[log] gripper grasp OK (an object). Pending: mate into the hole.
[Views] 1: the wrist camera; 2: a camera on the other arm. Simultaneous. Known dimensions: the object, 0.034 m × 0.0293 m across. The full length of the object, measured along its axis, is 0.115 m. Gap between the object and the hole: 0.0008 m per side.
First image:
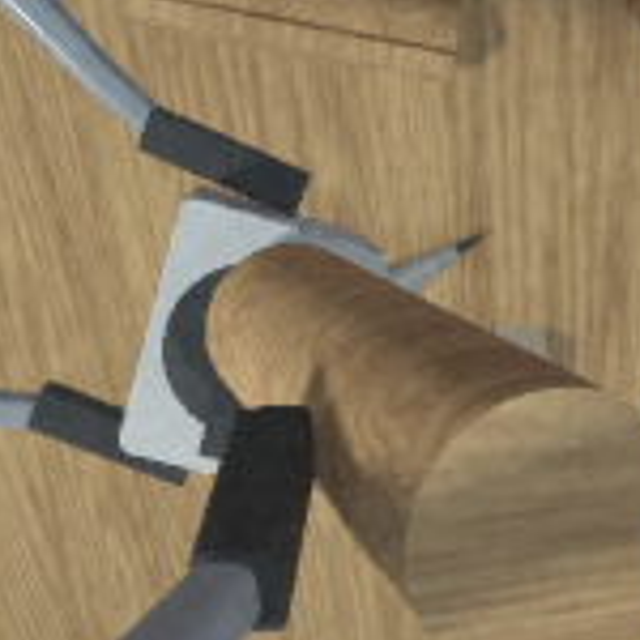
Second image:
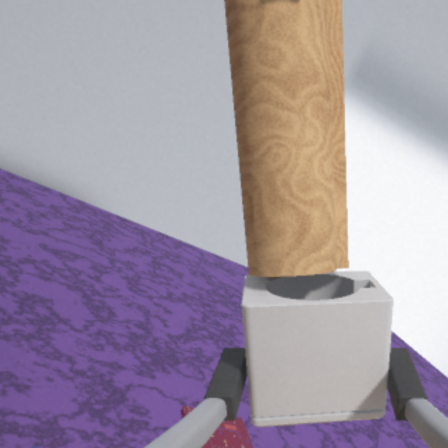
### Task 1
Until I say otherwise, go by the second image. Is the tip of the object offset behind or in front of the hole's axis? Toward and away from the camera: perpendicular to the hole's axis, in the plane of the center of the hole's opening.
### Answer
behind
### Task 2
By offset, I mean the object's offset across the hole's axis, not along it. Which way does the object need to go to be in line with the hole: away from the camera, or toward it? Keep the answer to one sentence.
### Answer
It needs to go toward the camera.
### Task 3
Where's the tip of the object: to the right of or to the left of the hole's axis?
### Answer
left
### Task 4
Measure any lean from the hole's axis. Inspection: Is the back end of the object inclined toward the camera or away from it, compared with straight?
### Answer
The back end is inclined 10° away from the camera.
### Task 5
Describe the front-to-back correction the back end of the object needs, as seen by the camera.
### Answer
Leaning toward the camera
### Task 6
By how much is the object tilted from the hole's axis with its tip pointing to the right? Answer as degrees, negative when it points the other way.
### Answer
2
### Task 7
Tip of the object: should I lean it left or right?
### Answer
Left.
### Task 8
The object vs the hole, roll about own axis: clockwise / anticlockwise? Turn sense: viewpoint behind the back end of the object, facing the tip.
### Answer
anticlockwise
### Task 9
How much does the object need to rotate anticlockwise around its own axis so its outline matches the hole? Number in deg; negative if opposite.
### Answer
-19
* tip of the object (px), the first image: (292, 328)
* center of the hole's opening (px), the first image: (254, 352)
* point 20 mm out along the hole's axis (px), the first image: (255, 373)
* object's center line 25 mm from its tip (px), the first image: (327, 356)
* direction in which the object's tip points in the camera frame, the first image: [-0.35, -0.24, 0.91]
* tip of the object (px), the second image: (292, 272)
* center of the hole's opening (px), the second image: (313, 285)
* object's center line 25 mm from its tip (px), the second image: (287, 192)
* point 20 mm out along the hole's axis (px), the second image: (312, 222)
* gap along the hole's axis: 3.5 mm
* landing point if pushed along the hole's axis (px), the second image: (293, 282)
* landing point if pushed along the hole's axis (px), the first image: (292, 325)
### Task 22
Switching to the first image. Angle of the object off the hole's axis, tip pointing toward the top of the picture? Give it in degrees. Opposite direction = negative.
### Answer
2
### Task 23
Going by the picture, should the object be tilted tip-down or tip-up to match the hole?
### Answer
tip-down
